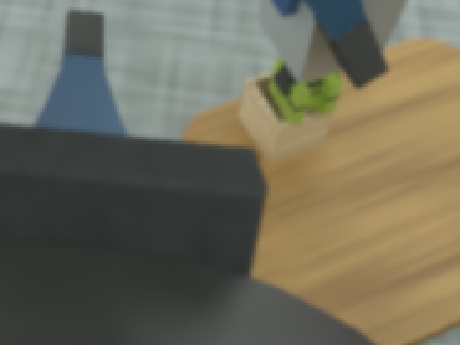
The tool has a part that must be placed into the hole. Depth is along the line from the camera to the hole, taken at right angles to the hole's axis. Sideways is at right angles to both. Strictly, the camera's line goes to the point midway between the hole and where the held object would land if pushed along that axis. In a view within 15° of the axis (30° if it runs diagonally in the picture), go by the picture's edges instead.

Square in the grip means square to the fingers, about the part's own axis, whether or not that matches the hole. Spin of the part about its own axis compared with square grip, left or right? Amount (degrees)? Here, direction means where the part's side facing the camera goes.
0°
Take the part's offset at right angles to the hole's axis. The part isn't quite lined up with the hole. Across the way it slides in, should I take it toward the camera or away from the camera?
away
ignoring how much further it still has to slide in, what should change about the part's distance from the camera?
make it farther
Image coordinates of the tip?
[299, 102]
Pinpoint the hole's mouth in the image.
[289, 93]
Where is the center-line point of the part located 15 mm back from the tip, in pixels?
[310, 62]
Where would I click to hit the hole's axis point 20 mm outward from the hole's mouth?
[302, 40]
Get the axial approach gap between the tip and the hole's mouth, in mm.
2
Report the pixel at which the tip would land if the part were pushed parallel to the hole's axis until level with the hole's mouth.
[298, 106]
